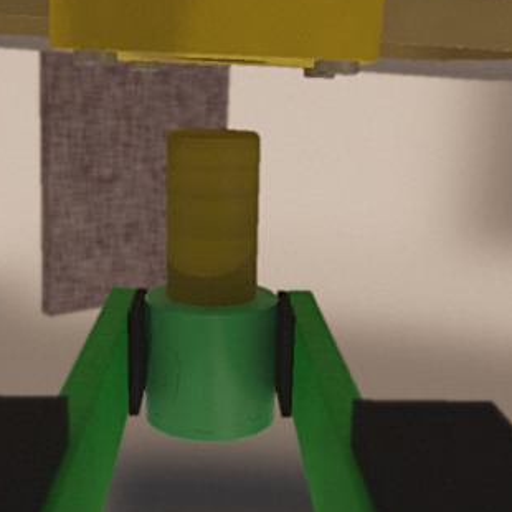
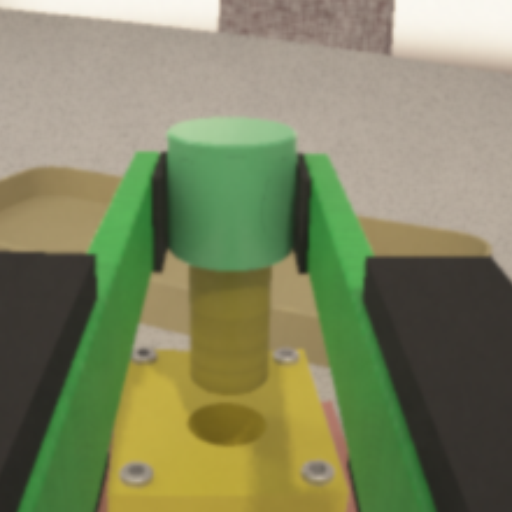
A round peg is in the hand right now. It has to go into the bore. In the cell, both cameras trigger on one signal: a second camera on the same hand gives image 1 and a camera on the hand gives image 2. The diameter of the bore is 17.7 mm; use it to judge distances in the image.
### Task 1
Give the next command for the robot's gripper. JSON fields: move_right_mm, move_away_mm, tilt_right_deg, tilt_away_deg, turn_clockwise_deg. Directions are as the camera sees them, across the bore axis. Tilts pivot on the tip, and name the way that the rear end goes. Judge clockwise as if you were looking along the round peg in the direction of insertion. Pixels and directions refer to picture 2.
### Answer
{"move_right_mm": 0.0, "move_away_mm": -0.2, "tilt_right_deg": 2, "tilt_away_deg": 0, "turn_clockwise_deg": 0}
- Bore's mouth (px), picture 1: [216, 60]
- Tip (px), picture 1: [213, 130]
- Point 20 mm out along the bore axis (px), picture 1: [212, 175]
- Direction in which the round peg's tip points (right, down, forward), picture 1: [0.01, -0.97, -0.25]
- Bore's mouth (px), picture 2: [227, 423]
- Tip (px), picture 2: [229, 377]
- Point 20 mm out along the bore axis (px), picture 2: [230, 346]
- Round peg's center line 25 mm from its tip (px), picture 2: [230, 271]
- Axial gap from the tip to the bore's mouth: 12.1 mm
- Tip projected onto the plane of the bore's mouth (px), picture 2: [227, 423]
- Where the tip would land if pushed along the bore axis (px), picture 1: [216, 60]
